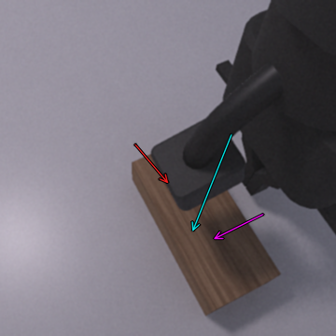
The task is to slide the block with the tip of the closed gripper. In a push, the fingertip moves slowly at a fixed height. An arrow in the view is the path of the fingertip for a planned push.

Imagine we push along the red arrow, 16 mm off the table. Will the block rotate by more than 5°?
No.
